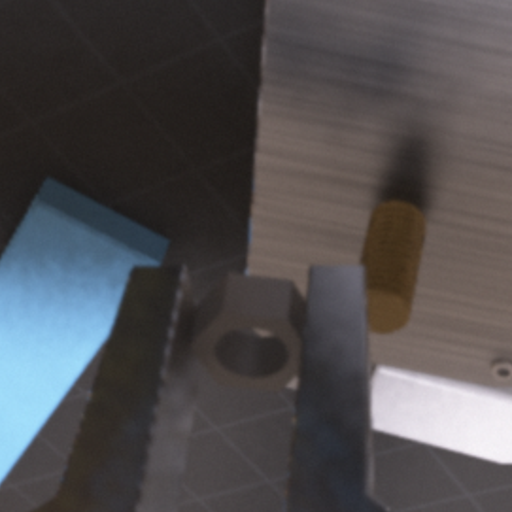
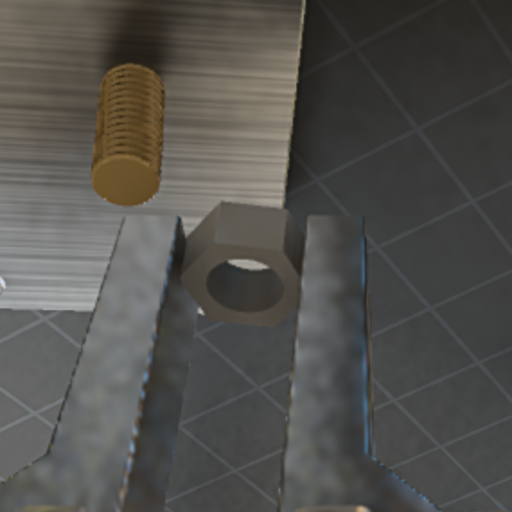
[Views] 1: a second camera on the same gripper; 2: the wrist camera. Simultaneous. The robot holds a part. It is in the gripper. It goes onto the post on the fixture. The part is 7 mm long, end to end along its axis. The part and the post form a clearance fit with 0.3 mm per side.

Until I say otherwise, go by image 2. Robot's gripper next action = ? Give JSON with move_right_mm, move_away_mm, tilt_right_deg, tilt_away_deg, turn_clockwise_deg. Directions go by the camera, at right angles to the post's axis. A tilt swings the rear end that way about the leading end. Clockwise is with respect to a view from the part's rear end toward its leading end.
{"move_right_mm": -14.4, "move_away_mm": -2.9, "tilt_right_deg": 6, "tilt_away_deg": -1, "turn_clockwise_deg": 0}
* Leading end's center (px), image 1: [257, 311]
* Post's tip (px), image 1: [379, 314]
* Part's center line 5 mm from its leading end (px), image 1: [253, 342]
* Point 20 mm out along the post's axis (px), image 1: [353, 439]
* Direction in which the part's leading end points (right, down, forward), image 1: [0.00, -0.73, 0.68]
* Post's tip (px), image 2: [125, 183]
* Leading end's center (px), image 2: [251, 243]
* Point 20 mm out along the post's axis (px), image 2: [115, 311]
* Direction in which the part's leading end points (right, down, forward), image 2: [0.00, -0.73, 0.68]
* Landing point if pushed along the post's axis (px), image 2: [250, 207]
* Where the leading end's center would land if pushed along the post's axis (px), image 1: [268, 276]
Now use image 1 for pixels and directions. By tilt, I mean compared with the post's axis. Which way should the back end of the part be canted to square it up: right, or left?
It should be canted left.
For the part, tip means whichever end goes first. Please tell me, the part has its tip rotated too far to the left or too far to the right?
Too far to the left.
